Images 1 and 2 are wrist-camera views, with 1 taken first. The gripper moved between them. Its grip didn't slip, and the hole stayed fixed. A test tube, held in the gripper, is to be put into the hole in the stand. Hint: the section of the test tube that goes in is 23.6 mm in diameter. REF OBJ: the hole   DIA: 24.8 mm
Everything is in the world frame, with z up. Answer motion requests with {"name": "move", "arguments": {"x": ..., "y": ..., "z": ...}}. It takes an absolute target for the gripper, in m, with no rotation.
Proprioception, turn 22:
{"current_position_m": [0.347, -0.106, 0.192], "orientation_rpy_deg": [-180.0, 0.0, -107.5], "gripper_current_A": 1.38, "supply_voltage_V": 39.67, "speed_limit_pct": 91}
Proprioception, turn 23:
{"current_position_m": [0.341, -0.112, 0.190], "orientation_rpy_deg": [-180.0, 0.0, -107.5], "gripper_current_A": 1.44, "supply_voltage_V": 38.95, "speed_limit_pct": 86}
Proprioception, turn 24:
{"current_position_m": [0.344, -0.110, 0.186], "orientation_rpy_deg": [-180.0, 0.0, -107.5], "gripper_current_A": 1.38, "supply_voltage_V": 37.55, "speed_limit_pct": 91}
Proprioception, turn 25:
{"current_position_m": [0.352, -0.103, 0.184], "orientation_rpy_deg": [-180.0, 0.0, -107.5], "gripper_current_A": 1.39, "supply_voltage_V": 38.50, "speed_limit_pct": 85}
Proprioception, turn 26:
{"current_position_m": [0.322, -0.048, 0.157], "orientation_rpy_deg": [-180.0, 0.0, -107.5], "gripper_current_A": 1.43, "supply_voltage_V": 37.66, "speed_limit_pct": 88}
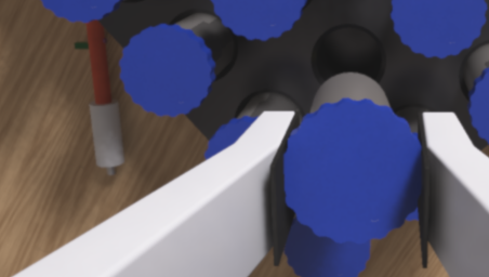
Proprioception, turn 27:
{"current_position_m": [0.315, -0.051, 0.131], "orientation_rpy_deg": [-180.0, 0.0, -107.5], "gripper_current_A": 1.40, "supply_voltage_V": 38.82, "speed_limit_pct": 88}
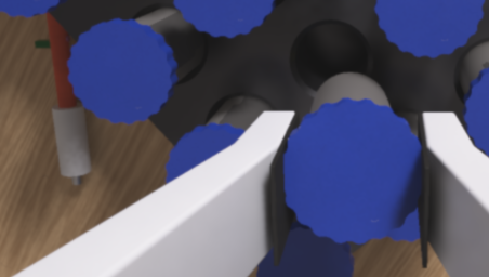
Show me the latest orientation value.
[-180.0, 0.0, -107.5]
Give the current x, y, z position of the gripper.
[0.315, -0.051, 0.131]
